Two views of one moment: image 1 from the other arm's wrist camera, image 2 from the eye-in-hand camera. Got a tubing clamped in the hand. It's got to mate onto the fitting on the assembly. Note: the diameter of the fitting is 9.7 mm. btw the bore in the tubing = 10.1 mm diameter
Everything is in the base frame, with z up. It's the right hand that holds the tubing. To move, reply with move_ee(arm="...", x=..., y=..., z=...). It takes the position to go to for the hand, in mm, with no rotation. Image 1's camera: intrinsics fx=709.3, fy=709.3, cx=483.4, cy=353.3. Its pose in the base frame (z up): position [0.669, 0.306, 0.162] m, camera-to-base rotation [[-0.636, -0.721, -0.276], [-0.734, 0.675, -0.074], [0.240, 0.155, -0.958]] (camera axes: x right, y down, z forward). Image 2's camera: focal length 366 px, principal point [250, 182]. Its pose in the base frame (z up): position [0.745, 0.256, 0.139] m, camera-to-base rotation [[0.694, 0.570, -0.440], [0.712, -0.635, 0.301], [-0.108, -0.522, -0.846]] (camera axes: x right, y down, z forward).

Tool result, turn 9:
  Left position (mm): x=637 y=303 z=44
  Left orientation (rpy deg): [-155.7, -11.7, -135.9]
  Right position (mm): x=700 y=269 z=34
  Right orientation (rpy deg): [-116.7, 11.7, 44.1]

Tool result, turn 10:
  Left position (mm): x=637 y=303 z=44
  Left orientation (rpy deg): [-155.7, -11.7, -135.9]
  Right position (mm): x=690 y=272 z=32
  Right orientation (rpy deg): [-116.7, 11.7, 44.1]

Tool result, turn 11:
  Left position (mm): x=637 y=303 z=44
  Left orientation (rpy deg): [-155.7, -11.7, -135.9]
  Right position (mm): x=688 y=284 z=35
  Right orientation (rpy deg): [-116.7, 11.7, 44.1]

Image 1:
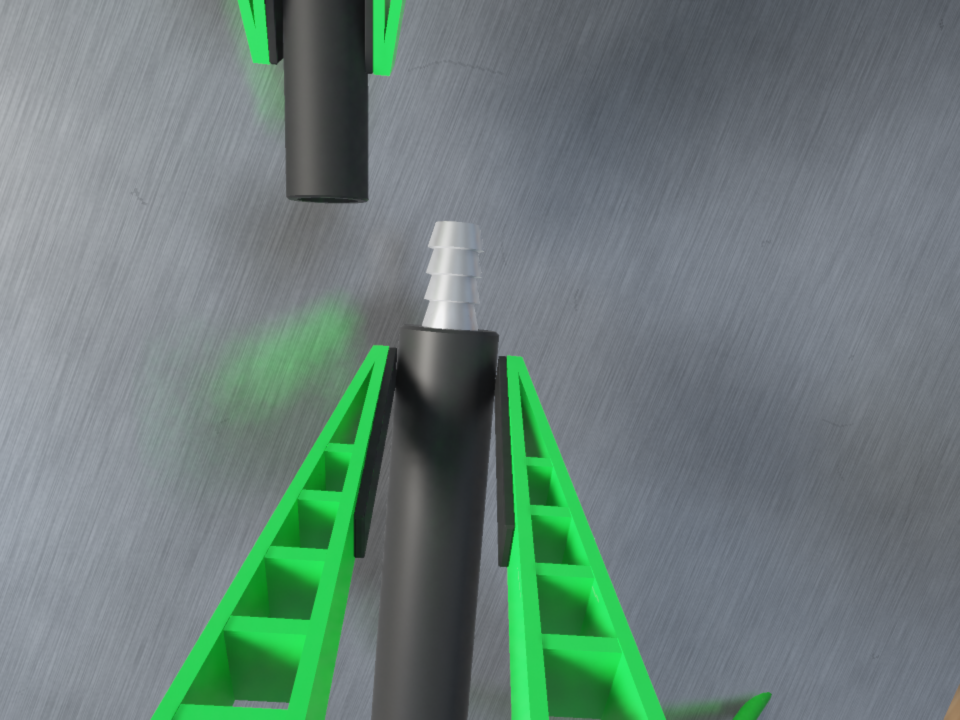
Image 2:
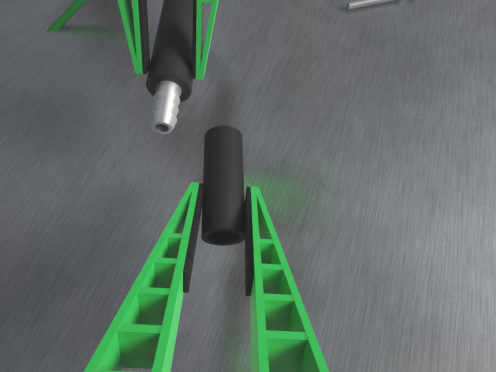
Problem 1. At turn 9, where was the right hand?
x=700 y=269 z=34
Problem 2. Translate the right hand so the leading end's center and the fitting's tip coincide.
move_ee(arm="right", x=671, y=270, z=39)
